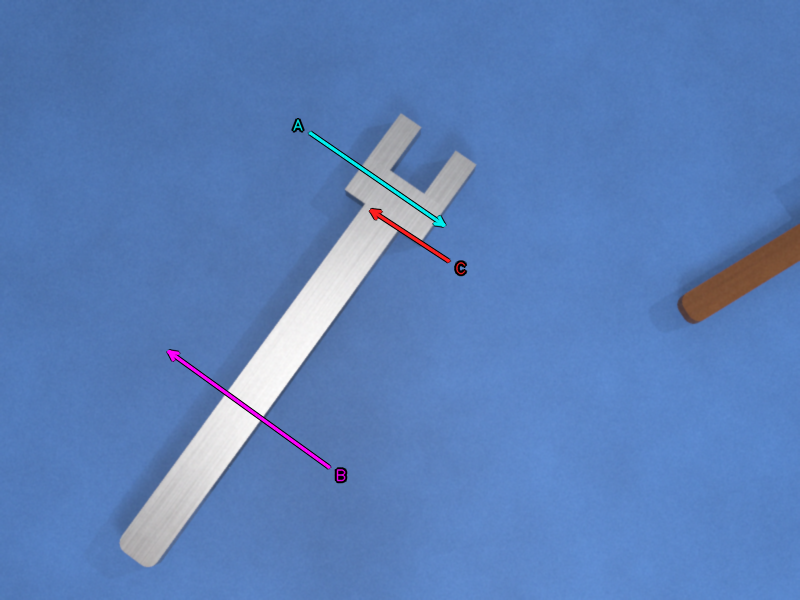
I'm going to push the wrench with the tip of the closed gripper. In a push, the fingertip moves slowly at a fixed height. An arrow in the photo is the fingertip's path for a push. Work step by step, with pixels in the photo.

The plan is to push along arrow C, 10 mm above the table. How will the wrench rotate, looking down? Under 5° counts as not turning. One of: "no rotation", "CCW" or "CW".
Center of mass: [305, 324]
Path: [448, 260] to [371, 210]
Looking along the push, its line passes 75 mm right of the center of mass.
Pushing on the right turns it counterclockwise.
Answer: CCW
